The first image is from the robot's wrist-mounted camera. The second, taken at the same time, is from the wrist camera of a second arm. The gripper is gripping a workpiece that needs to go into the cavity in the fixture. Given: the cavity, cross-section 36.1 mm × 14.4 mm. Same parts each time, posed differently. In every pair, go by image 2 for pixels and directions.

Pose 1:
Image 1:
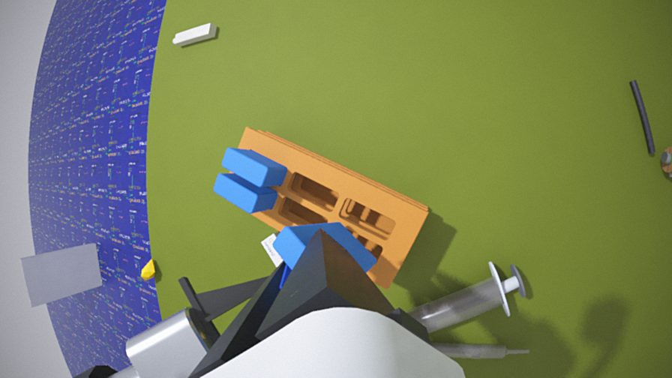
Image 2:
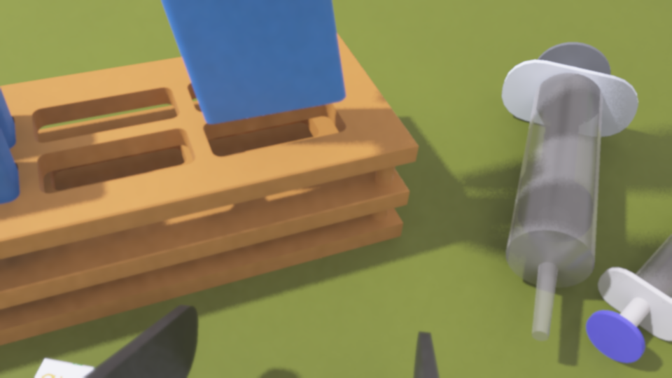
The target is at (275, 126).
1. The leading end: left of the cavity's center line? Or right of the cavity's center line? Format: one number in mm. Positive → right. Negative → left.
0.0

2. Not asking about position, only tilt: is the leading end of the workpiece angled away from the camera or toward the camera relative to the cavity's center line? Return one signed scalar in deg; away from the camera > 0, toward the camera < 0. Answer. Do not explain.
1.0

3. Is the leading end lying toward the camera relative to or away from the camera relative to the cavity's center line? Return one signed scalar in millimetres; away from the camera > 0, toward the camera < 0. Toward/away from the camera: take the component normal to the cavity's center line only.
0.1

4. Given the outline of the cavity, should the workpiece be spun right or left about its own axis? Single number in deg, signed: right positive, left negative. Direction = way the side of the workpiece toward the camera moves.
15.2

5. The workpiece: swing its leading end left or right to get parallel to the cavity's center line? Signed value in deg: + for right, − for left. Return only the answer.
-10.8

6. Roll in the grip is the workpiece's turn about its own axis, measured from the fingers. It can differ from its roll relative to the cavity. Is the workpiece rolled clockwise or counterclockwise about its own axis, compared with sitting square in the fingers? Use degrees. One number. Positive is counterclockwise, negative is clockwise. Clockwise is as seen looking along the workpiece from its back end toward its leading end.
8.9
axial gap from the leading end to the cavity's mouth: 9.5 mm

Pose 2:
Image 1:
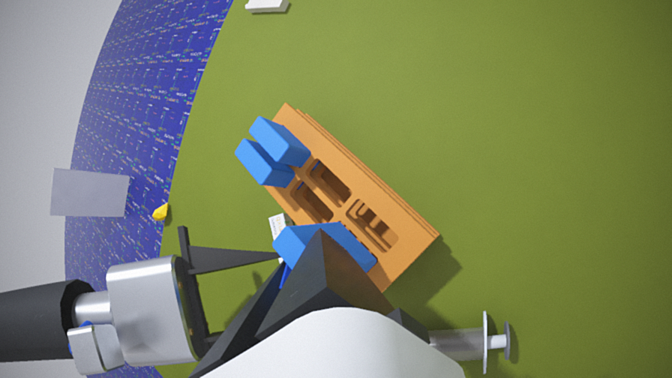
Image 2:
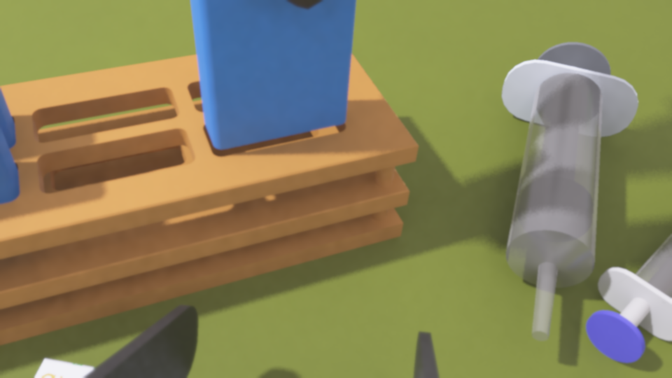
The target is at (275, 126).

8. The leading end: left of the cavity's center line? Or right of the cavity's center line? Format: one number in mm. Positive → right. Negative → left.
0.2

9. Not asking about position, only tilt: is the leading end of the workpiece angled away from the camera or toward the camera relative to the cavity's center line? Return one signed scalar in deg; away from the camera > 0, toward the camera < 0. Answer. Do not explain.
0.2

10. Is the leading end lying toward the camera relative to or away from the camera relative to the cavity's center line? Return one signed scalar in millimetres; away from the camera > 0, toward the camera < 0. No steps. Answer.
0.1

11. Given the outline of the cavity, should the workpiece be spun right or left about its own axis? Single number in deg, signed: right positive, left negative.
0.0

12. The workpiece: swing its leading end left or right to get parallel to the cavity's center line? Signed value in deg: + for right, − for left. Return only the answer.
-0.2

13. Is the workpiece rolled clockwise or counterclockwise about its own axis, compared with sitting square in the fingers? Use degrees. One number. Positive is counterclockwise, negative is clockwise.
8.4
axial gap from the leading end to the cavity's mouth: 1.7 mm

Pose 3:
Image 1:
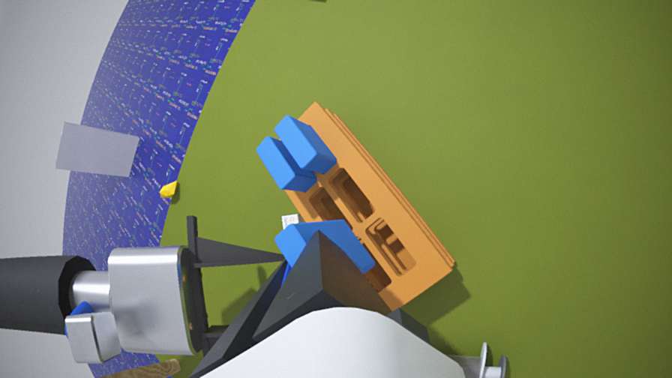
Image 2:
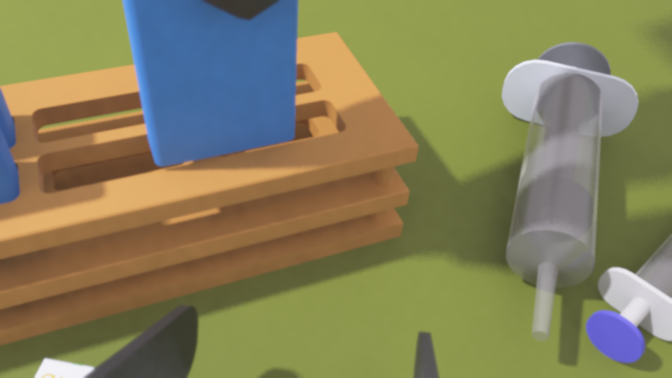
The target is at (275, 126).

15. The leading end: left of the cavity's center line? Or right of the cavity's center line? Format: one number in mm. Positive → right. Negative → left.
-13.7

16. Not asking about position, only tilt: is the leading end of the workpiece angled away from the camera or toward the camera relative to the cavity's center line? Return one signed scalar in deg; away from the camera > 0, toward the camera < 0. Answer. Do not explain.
-0.1

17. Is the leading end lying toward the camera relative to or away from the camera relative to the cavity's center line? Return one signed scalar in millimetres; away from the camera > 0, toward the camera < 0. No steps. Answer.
-4.5

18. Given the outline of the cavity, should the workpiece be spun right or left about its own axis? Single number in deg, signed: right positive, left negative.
0.0

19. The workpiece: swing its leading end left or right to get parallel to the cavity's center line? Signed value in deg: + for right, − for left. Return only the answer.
0.5

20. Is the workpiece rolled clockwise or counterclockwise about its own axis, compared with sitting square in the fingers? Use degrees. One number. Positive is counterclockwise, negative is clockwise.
0.0
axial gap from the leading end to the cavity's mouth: 0.8 mm

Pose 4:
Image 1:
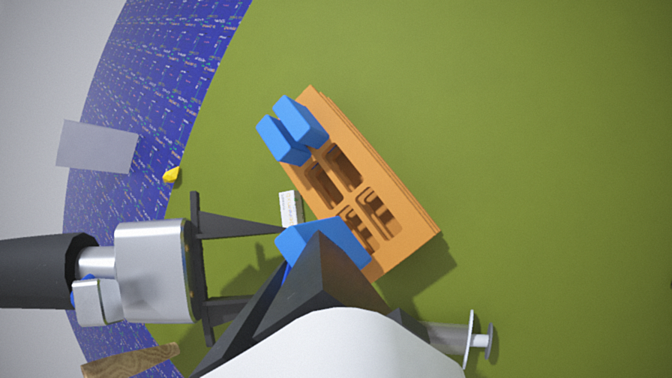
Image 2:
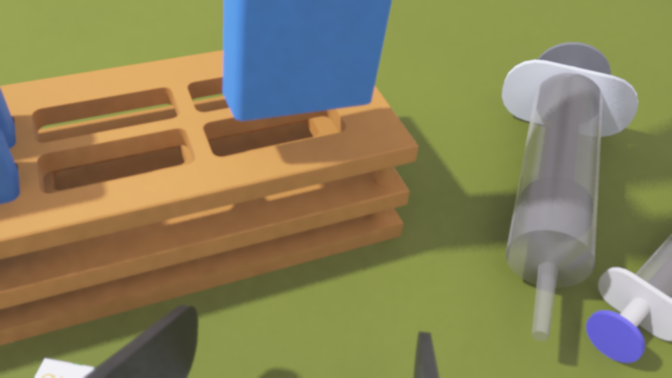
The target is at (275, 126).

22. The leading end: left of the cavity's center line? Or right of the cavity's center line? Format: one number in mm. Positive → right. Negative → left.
5.8

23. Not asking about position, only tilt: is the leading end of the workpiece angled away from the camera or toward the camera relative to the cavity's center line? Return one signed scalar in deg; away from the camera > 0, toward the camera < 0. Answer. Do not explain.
-2.1

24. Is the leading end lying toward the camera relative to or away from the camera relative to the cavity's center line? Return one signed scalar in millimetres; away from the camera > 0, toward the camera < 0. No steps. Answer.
-3.4

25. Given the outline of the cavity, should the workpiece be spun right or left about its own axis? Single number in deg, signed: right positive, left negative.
0.0

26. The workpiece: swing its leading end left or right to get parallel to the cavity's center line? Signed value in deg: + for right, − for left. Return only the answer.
4.2

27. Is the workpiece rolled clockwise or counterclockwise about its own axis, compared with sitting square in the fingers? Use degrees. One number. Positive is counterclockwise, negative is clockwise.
0.0
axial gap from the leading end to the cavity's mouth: 12.1 mm

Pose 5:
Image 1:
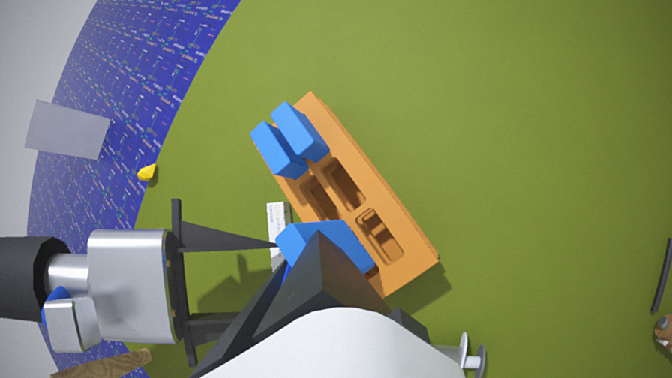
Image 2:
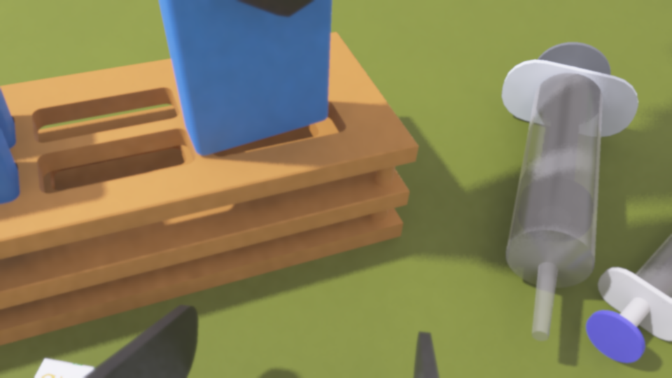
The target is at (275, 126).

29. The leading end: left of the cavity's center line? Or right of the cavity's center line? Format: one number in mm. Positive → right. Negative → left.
-4.6

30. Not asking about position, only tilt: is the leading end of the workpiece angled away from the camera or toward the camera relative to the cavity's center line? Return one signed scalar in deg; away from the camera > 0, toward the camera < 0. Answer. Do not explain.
6.4

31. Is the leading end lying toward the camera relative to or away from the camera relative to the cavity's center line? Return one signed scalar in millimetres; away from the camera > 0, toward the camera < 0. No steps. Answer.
-0.3

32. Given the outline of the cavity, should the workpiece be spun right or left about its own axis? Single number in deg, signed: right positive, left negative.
-2.7

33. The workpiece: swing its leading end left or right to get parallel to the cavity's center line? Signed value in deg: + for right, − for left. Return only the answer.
-1.8

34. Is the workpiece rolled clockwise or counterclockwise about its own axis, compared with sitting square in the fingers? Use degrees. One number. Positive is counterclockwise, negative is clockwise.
0.0
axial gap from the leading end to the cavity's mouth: 2.3 mm
